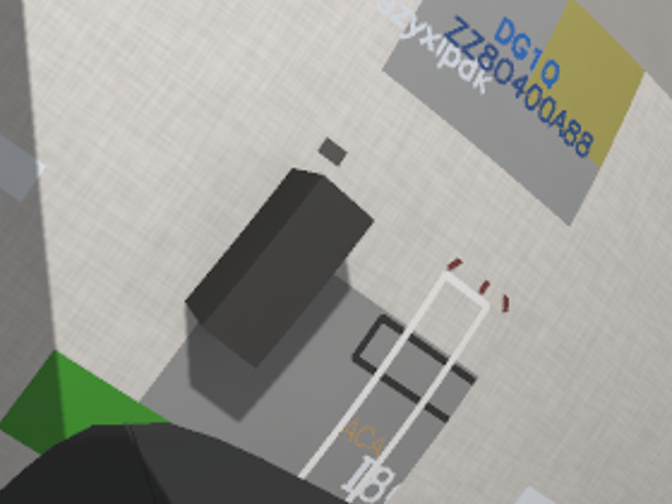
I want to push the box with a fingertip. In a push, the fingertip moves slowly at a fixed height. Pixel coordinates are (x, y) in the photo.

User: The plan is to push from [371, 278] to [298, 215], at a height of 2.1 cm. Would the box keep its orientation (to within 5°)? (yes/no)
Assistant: no
